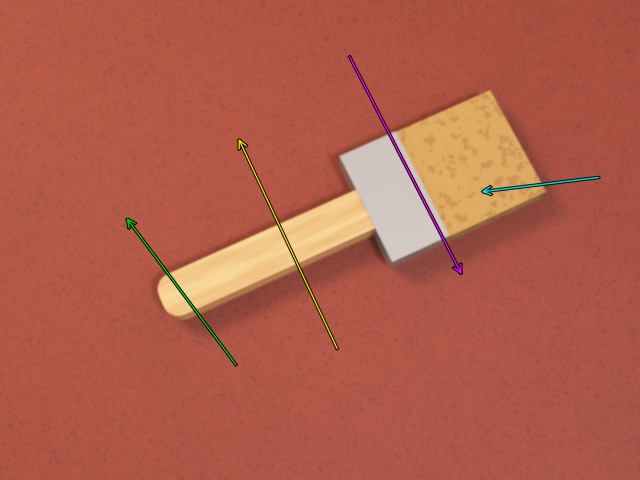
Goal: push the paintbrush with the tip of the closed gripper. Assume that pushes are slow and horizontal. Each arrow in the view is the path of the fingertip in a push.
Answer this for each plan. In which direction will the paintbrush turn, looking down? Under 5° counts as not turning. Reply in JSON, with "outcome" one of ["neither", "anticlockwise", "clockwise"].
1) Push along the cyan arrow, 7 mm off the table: {"outcome": "neither"}
